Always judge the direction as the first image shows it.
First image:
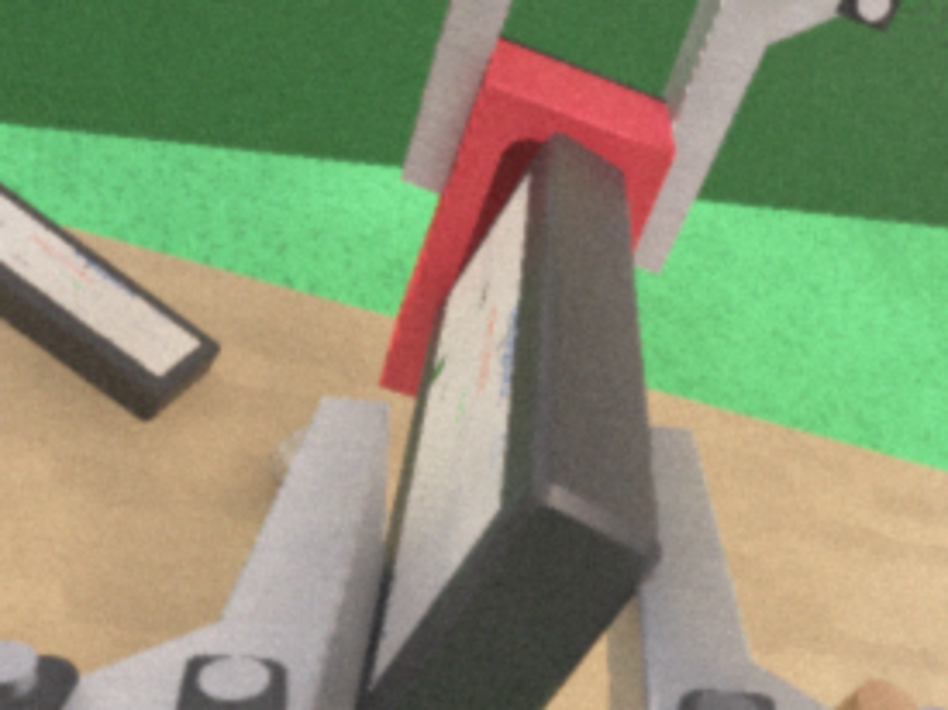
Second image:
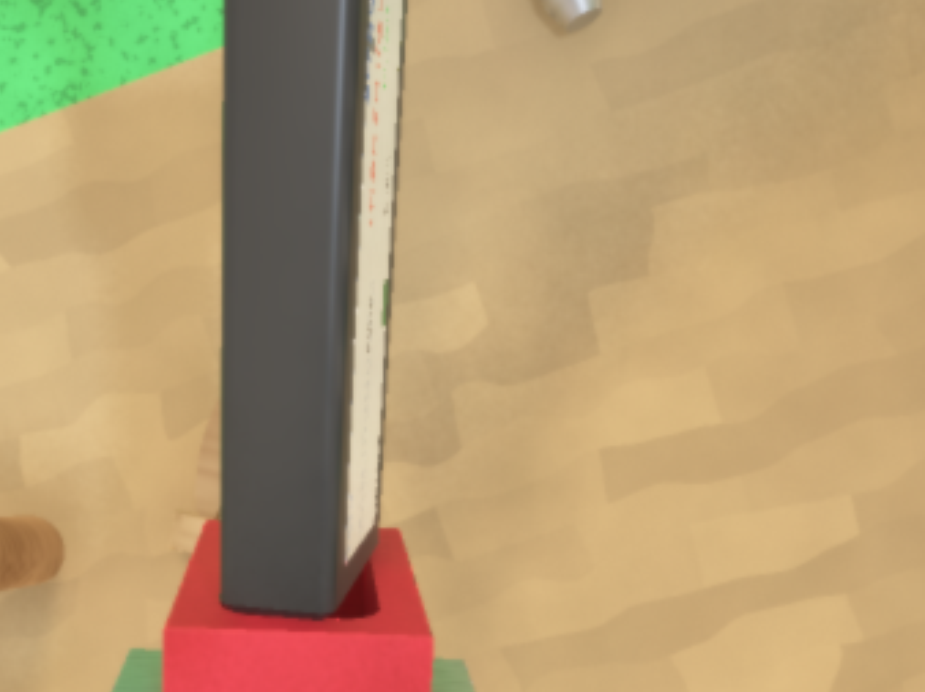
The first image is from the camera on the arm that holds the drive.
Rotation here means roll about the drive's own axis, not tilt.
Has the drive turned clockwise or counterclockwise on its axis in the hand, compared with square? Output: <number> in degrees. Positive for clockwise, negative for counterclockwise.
27

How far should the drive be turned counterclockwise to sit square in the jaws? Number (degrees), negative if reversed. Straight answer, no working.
27
